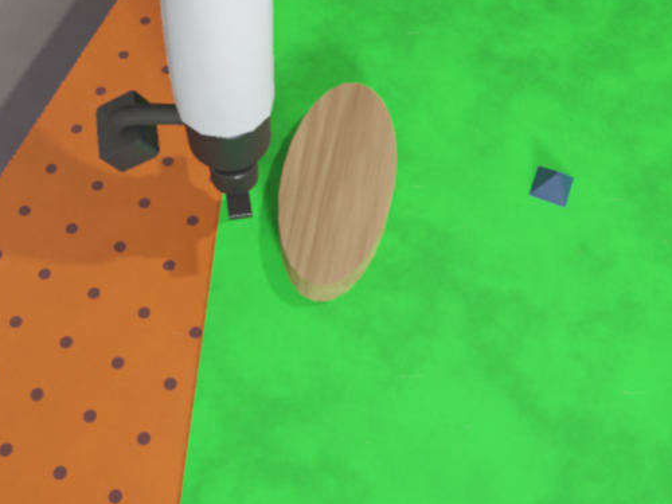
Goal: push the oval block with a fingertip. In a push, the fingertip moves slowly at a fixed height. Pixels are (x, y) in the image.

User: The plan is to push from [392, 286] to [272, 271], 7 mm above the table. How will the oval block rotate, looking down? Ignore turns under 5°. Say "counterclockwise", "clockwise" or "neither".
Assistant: clockwise
